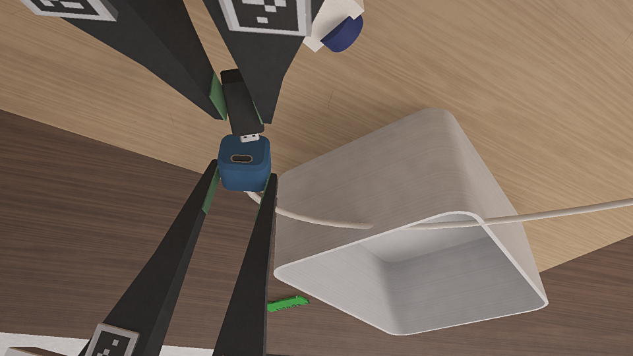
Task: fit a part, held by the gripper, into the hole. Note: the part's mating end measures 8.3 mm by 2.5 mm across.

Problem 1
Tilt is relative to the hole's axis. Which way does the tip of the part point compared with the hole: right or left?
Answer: Right
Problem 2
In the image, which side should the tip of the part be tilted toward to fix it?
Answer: Left
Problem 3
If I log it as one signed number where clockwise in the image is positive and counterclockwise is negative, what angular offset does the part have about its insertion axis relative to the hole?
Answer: -13.9°
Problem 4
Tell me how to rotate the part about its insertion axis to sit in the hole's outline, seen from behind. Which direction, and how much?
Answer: Clockwise, 13.9 degrees
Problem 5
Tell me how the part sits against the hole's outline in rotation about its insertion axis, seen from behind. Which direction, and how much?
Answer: Counterclockwise, 13.9 degrees
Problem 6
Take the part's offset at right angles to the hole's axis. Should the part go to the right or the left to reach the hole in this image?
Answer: The left
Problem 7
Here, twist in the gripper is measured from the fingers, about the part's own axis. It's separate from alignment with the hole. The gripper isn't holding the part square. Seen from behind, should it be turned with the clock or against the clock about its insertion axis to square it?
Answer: It should be turned with the clock.
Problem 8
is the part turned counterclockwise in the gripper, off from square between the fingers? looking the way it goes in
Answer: yes
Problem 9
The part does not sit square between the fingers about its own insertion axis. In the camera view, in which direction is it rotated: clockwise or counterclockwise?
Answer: Counterclockwise
